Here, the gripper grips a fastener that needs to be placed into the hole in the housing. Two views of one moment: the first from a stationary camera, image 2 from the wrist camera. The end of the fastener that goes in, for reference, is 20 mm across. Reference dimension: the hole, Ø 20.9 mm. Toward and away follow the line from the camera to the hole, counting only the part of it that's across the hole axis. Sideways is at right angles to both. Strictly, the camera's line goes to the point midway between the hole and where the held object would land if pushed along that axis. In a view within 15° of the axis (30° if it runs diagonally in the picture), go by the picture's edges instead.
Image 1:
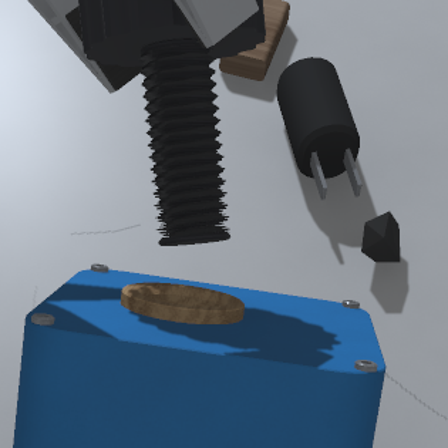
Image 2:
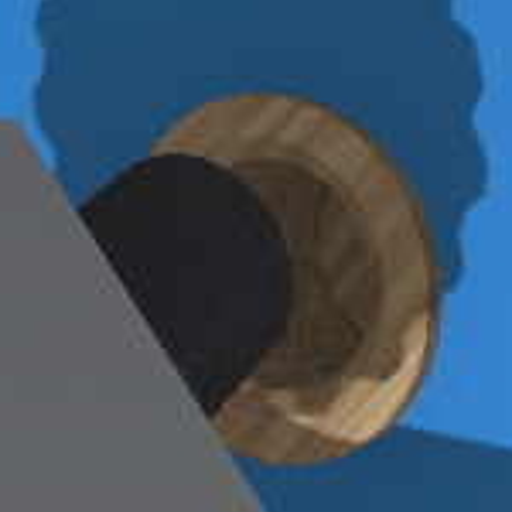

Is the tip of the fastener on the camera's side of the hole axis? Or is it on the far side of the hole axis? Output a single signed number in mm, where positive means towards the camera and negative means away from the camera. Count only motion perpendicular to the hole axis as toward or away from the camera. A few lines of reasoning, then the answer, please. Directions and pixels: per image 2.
Image 2: tip at [196, 257], hole at [264, 273]
Image 1: tip at [194, 242], hole at [183, 295]
Let g be the gap along the axis, d the offset away from image 2's camera, and s the offset downward in image 2
s ≈ -2.2 mm
In image 2 it looks 5.9 mm out along the axis: 0.45 g + 0.89 d + 0.01 s = 5.9
In image 1 it looks 14.3 mm out along the axis: 0.98 g + 0.15 d + 0.12 s = 14.3
Solving: g = 15.0 mm, d = -0.9 mm
So: +0.9
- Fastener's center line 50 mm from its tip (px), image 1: [176, 52]
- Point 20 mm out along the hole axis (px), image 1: [193, 222]
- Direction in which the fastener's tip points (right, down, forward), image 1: [0.10, 0.99, 0.04]
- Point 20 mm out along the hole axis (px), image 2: [165, 288]
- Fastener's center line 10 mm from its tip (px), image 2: [149, 301]
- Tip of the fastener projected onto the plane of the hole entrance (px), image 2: [268, 248]
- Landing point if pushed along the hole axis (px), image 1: [187, 297]

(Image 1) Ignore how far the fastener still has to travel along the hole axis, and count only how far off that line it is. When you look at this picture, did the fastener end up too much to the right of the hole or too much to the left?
right
